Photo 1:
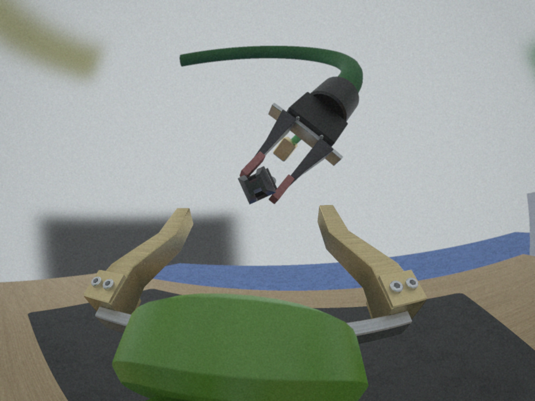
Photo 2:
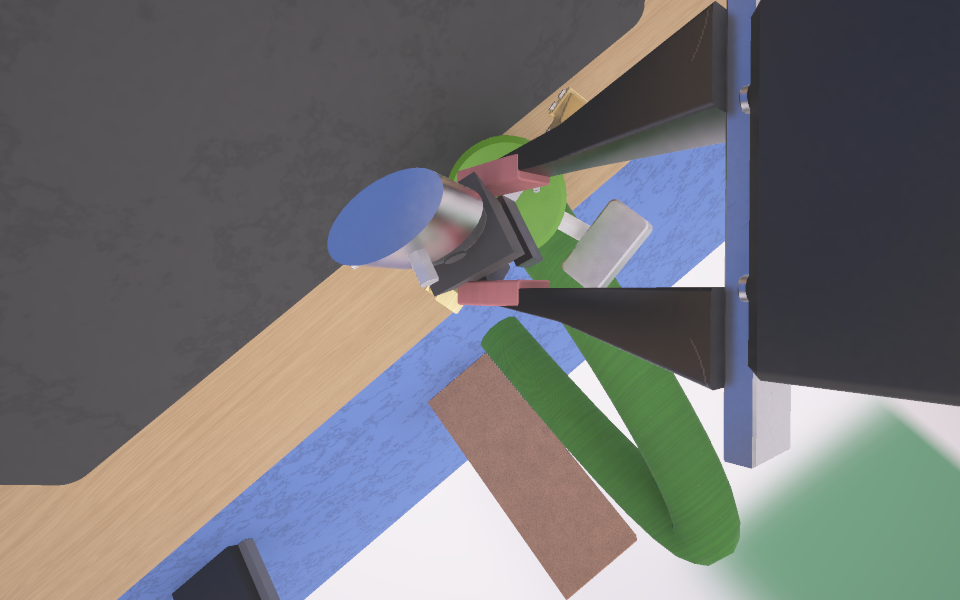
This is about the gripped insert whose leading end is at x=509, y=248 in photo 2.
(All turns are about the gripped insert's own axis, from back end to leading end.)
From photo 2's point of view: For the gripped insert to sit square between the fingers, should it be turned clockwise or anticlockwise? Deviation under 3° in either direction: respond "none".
Clockwise
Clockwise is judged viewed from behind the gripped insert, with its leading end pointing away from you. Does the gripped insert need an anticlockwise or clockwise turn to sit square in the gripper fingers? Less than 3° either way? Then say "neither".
Clockwise
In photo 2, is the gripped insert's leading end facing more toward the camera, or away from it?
Away
